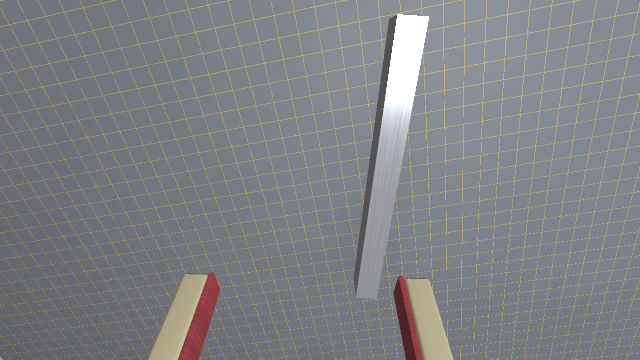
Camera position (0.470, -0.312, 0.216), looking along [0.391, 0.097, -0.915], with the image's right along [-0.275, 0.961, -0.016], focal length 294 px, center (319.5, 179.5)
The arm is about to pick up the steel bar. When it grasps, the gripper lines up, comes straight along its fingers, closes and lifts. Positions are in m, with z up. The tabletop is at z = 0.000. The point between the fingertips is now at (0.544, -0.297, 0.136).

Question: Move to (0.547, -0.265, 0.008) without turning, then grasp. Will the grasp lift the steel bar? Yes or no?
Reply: Yes

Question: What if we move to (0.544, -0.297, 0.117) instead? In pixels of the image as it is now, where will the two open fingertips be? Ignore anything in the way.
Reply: (232, 248) and (385, 251)

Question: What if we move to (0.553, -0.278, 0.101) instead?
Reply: (278, 252) and (410, 255)

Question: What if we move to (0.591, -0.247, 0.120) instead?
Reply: (316, 353) and (448, 356)

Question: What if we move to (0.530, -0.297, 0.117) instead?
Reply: (238, 219) and (398, 222)

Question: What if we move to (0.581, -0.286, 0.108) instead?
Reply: (247, 301) and (375, 304)

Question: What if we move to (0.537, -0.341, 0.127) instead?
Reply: (107, 222) and (282, 225)

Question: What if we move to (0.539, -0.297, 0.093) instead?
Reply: (248, 209) and (379, 211)
